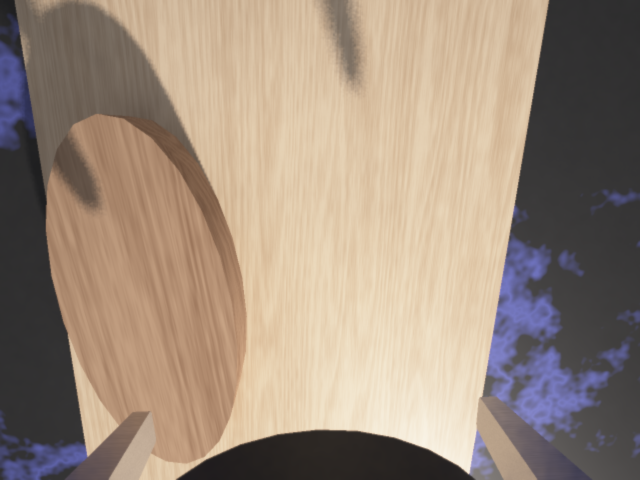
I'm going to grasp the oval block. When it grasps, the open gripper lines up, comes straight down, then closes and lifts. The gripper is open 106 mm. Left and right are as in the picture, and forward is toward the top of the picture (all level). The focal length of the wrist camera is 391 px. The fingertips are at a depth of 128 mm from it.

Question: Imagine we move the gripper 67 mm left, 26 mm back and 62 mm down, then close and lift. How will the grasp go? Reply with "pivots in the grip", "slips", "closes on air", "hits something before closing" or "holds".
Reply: holds

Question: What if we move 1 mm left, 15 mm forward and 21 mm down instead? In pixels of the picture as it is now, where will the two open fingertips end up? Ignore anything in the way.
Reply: [168, 350] and [455, 339]

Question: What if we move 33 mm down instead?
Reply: [184, 366] and [443, 356]
